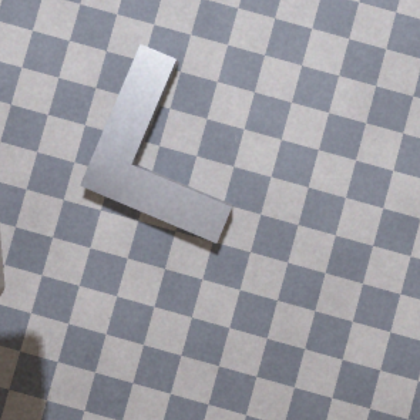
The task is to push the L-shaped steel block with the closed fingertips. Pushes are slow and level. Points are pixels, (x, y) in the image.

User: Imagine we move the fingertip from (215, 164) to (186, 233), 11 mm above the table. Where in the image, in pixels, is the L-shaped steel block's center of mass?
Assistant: (148, 155)

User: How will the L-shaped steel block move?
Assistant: It slides, and turns clockwise by about 30° (seen from above).
